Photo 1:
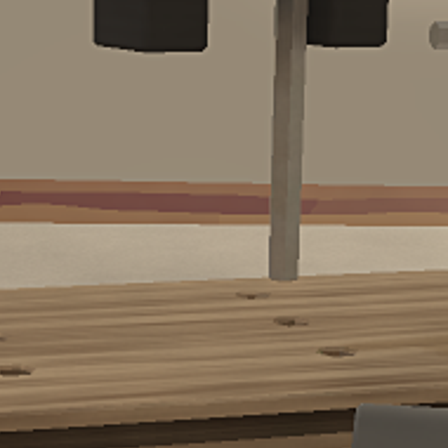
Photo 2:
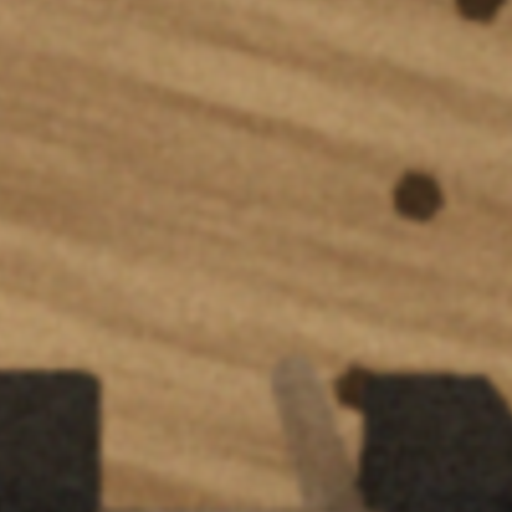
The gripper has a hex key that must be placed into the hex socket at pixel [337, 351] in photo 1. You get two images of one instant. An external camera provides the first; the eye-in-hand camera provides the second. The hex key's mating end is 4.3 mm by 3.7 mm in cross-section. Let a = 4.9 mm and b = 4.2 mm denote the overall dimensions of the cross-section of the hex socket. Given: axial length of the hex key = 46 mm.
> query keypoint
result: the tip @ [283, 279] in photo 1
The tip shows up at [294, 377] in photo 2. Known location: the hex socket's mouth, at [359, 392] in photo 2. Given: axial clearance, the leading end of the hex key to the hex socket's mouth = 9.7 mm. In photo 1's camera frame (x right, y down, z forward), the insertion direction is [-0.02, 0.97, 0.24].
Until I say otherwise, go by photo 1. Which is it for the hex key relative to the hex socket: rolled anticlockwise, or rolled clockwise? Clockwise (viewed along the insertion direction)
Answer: Anticlockwise
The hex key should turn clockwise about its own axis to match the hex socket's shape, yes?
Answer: Yes
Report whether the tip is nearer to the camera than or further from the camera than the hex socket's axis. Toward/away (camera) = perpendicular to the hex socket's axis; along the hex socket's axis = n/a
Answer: Nearer
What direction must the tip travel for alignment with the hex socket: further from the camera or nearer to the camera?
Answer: Further
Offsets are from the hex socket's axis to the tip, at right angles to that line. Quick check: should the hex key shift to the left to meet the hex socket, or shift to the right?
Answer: It should shift to the right.
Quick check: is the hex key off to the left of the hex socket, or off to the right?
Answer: It's off to the left.
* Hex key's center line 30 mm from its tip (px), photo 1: [290, 46]
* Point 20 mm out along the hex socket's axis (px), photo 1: [343, 201]
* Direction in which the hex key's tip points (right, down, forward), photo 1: [-0.02, 0.97, 0.24]
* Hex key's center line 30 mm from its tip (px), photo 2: [326, 479]
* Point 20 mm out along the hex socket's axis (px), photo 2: [385, 453]
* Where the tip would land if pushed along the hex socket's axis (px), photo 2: [285, 351]
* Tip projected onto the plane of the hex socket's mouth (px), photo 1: [280, 351]
